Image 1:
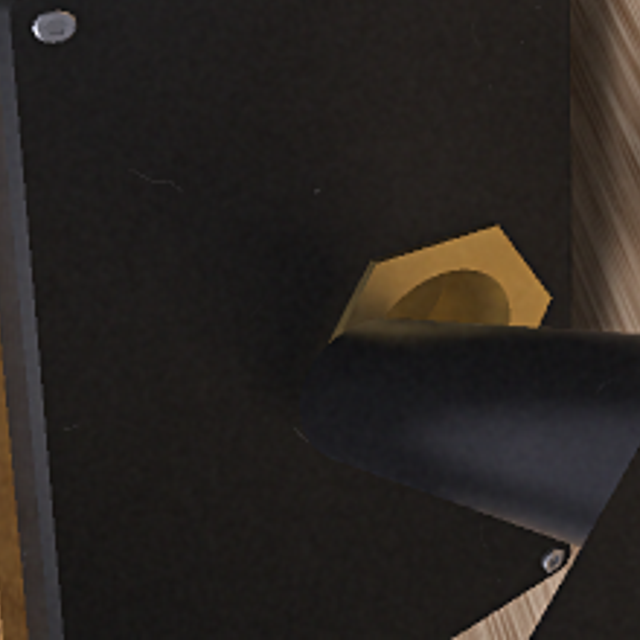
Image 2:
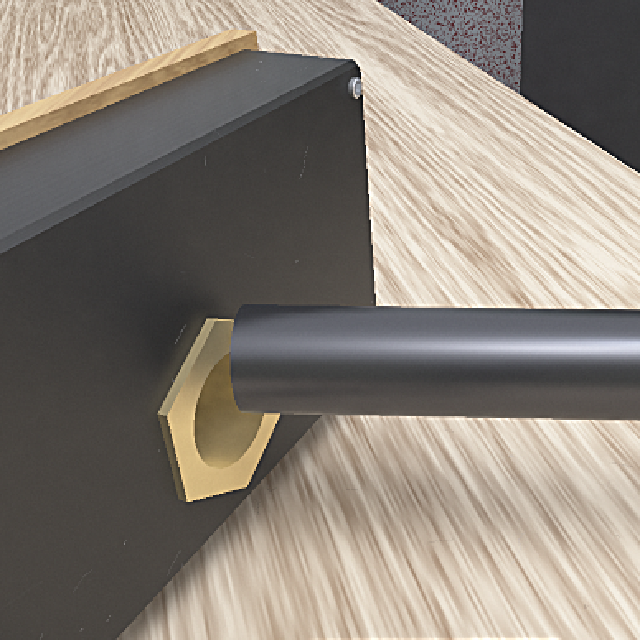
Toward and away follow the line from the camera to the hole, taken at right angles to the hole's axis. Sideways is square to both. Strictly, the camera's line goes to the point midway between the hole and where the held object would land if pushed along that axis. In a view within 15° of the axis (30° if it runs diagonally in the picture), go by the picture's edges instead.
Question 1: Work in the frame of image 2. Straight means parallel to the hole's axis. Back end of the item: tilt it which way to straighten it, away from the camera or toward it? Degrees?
Toward the camera, 16°
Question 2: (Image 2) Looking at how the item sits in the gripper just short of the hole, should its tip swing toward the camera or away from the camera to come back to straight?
Its tip should swing 16° away from the camera.
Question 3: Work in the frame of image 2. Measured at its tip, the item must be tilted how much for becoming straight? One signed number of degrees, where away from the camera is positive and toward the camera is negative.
+16°
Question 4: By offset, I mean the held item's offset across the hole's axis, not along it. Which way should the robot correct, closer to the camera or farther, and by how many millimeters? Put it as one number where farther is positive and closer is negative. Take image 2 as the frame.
+8.8 mm
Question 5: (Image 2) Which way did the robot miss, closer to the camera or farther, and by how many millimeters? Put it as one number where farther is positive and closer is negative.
-8.8 mm
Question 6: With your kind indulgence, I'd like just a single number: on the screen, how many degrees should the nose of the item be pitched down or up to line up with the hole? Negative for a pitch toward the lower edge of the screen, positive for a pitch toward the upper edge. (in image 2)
+13°
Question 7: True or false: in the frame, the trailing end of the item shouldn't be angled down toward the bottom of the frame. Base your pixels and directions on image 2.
False
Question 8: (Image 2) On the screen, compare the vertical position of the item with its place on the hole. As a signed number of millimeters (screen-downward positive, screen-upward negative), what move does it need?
+10.4 mm
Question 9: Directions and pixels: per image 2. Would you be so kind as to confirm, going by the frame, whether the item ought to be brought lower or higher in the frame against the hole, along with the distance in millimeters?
Lower, 10.4 mm
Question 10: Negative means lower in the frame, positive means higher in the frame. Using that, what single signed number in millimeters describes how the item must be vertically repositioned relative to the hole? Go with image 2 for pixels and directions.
-10.4 mm
